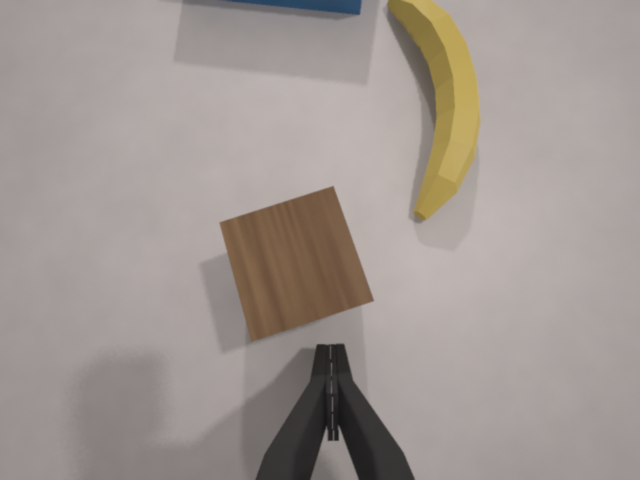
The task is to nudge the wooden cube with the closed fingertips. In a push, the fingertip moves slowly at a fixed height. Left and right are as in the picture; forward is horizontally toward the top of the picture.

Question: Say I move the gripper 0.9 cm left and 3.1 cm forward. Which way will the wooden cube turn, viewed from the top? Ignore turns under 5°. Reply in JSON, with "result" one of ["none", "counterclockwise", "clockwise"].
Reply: {"result": "none"}
